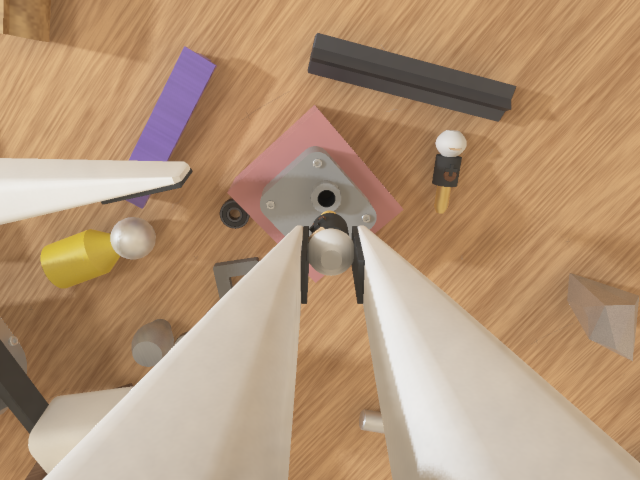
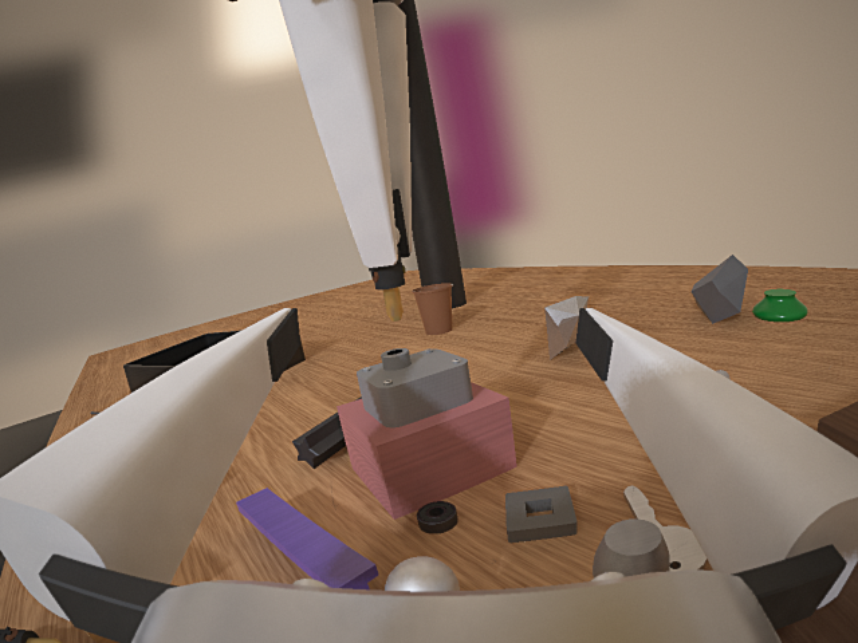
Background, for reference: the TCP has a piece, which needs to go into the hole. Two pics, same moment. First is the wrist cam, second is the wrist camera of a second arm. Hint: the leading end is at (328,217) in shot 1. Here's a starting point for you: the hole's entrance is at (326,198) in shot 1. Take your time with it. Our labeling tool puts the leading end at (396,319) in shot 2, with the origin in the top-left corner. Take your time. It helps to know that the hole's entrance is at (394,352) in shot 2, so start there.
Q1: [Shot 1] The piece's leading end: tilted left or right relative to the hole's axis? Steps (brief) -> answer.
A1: Leading end at (328,217)
30 mm back along its center line: (330,243)
If it were straight, that would be at (335,240)
The difference has a component of 5.2 px left
At about 2.85 px/mm, that's 5.2 / 2.85 = 1.8 mm
Its tail end leans asin(1.8 / 30) = 3° that way, so its leading end points right
Answer: right

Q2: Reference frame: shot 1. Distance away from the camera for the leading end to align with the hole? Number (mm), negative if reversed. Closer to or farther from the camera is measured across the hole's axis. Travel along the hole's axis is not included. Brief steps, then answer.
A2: Shot 1: leading end at (328,217), hole at (326,198)
Shot 2: leading end at (396,319), hole at (394,352)
Let g be the gap along the axis, d the offset away from shot 1's camera, and s the offset to the right in shot 1
s ≈ -1.1 mm
In shot 1 it looks 7.5 mm out along the axis: 0.25 g + 0.97 d + 0.01 s = 7.5
In shot 2 it looks 14.5 mm out along the axis: 0.97 g - 0.03 d + 0.25 s = 14.5
Solving: g = 15.3 mm, d = 3.8 mm
Answer: -3.8
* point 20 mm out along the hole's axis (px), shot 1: (330,210)
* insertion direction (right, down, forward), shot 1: [-0.06, -0.32, 0.94]
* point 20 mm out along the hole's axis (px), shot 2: (386,311)
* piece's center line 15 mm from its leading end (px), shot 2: (390,288)
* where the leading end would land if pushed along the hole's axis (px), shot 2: (402,351)
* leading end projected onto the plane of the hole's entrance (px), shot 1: (326,207)

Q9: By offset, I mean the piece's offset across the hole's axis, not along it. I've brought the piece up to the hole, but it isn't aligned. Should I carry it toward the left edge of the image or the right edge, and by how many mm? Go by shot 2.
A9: The left edge, 3.6 mm

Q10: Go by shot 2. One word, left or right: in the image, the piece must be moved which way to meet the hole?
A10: left
